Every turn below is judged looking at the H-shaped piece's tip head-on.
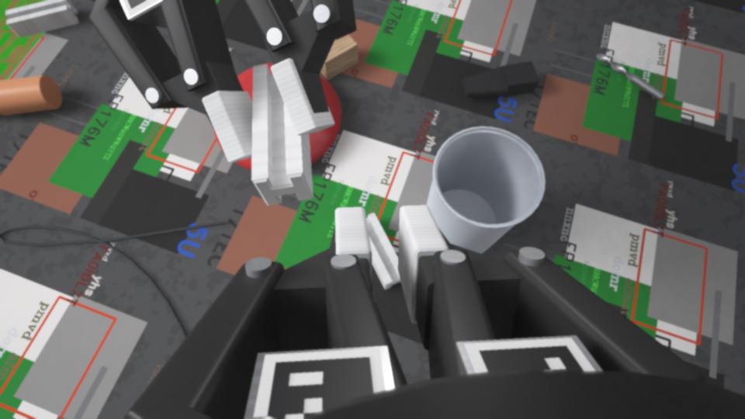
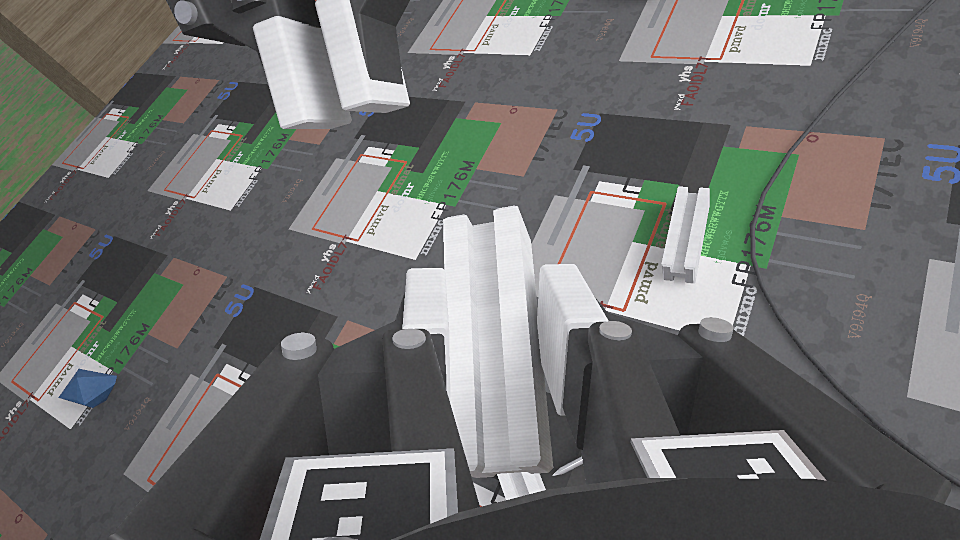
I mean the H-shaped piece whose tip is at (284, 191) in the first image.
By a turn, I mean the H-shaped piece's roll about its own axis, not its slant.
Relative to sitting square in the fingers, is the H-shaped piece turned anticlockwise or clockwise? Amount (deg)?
clockwise, 18°

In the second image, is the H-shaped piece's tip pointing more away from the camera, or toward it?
away
